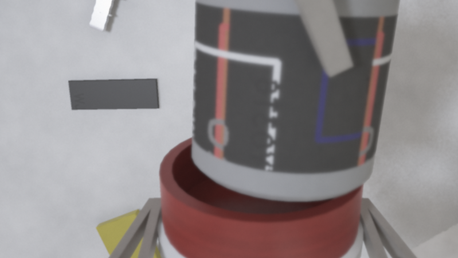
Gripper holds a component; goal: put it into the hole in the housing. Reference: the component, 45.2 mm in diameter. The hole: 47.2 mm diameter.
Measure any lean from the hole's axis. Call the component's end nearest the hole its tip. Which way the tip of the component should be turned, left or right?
It should be turned to the right.

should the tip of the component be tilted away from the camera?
yes

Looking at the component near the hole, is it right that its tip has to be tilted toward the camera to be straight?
No

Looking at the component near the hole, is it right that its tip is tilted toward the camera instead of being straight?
Yes

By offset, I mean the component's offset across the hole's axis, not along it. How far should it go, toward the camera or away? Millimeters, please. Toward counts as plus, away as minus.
-3.8 mm

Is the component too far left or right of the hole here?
right

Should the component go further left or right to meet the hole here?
left
